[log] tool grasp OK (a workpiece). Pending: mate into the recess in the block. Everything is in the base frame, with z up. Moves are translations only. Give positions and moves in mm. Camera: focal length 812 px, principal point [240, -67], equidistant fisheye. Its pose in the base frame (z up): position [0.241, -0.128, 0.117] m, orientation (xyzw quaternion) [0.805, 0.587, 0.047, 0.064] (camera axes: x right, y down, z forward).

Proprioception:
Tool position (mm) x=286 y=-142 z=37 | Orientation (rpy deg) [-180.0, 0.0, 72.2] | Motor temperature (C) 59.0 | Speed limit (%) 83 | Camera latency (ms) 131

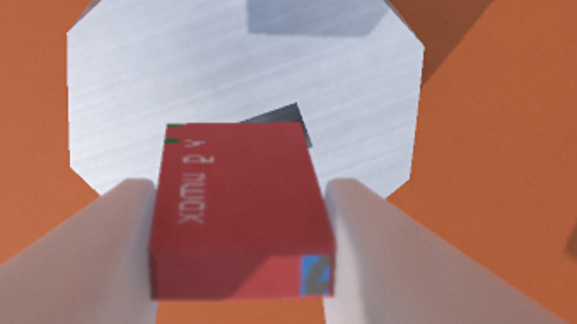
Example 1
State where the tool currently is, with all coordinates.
x=286 y=-142 z=37
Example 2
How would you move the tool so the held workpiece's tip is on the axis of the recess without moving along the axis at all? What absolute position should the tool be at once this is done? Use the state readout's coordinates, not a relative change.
x=292 y=-142 z=37
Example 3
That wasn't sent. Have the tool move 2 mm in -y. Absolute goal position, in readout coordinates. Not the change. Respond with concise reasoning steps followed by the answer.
Now at x=286 y=-142 z=37
Move by x=0 y=-2 z=0
x: 286 + 0 = 286
y: -142 - 2 = -144
z: 37 + 0 = 37
Final answer: x=286 y=-144 z=37
